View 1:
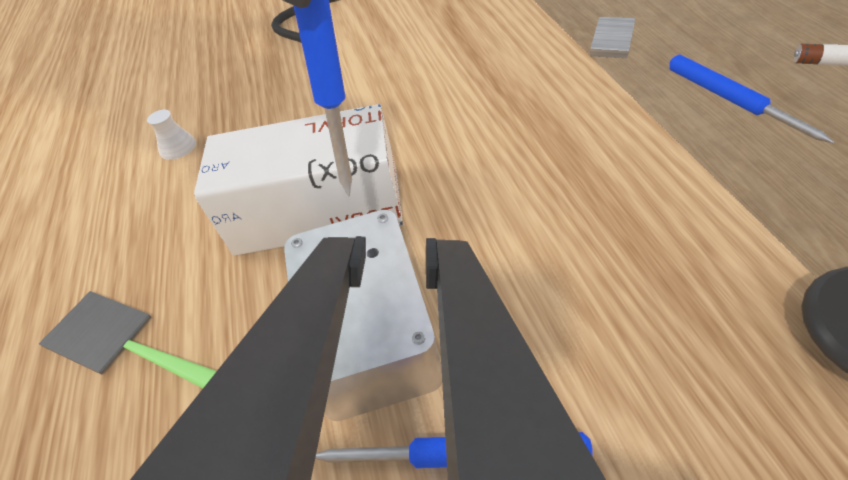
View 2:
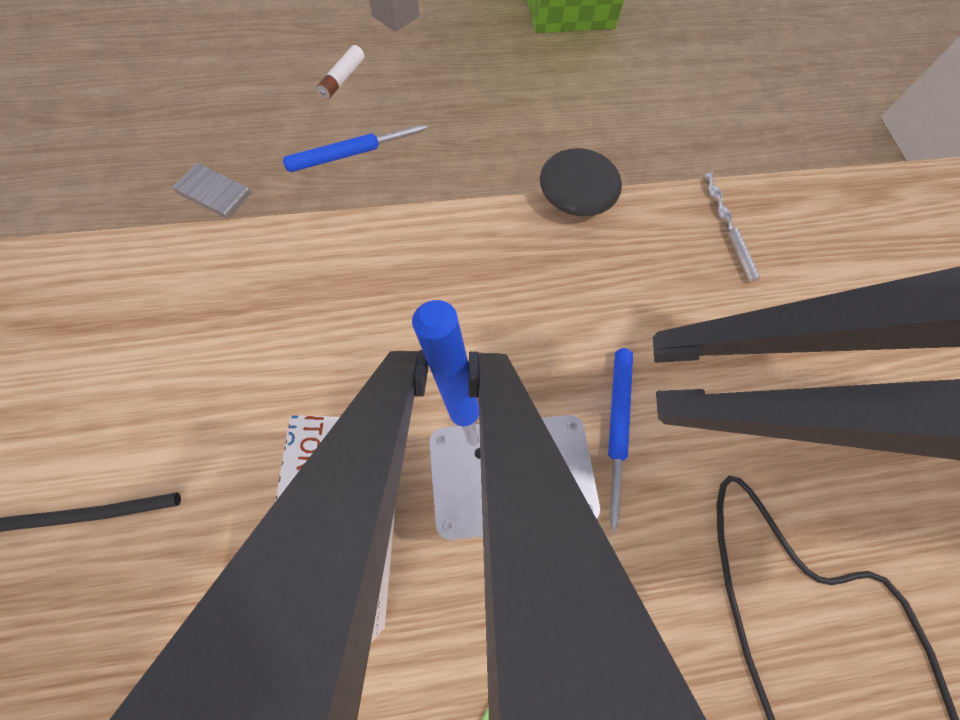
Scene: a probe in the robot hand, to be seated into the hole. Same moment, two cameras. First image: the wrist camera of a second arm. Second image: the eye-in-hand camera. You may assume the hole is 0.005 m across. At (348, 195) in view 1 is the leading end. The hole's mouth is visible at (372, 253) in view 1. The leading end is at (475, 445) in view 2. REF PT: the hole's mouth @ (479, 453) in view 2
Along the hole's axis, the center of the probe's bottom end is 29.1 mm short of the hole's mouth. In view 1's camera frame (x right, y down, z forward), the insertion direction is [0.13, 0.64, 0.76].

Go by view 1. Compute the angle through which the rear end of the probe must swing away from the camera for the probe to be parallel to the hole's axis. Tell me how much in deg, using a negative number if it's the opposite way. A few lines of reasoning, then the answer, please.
If it were straight, the probe would be seen about 48° from end-on
It's seen about 55° from end-on
Its rear end leans 55 - 48 = 7° away from the camera, so its leading end points toward the camera
Final answer: -7
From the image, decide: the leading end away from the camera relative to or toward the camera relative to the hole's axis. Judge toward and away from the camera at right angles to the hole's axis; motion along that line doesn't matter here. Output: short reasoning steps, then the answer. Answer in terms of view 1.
Leading end at (348, 195), hole at (372, 253)
Gap along the axis ≈ 29.1 mm
Pushed straight in, it lands at (366, 248)
Its miss has a component of 6.5 px away from the camera
Scale that way ≈ 1.9 px/mm
Offset = 6.5 / 1.9 = 3.4 mm
Final answer: away
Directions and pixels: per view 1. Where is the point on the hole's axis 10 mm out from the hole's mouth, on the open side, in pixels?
(367, 236)
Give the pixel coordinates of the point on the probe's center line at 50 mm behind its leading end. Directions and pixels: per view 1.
(321, 57)
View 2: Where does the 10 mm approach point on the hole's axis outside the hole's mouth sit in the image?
(481, 449)
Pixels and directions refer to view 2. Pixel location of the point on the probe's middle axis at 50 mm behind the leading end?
(459, 396)
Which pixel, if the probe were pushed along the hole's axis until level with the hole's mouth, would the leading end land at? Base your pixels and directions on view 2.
(472, 458)
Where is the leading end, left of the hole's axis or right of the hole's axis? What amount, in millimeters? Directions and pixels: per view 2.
left, 3.1 mm
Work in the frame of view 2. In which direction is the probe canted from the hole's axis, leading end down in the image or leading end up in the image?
down
